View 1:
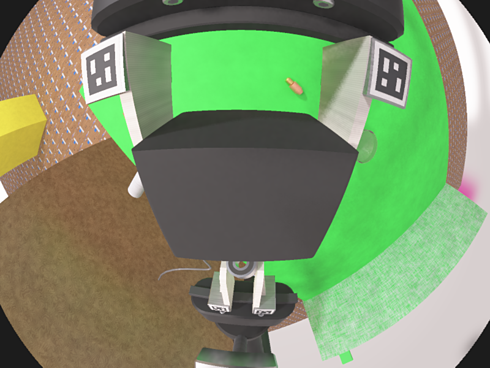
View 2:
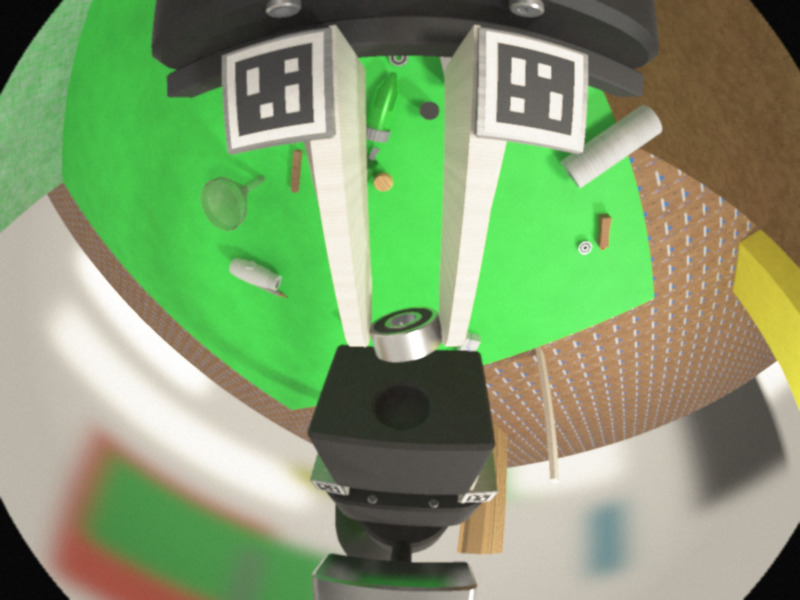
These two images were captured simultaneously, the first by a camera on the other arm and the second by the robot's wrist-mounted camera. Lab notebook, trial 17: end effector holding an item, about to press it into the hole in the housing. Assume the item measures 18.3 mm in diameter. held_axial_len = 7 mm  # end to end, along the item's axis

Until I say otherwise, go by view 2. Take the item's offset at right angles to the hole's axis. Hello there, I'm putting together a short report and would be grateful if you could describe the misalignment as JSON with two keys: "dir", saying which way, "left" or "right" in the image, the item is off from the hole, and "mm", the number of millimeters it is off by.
{"dir": "right", "mm": 2.0}
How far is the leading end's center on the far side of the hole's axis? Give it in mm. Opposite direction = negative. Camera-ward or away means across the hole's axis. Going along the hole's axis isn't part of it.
-0.1
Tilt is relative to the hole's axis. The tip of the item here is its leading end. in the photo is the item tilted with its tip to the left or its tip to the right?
right
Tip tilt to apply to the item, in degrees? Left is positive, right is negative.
+13°
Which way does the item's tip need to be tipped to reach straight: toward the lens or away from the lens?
Away from the lens, by 17°.
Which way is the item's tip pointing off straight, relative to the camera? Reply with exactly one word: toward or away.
toward
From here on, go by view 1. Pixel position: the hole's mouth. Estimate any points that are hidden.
(244, 233)
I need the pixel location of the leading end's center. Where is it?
(240, 262)
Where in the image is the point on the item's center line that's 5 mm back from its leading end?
(243, 264)
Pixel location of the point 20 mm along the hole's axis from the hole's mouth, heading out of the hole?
(244, 255)
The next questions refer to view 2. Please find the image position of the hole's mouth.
(402, 404)
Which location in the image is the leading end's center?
(409, 343)
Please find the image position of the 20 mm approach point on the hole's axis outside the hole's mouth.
(401, 364)
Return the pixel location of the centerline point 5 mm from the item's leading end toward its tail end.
(404, 326)
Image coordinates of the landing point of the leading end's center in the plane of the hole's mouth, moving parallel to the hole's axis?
(408, 404)
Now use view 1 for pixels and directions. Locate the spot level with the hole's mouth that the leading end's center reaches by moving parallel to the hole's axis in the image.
(240, 232)
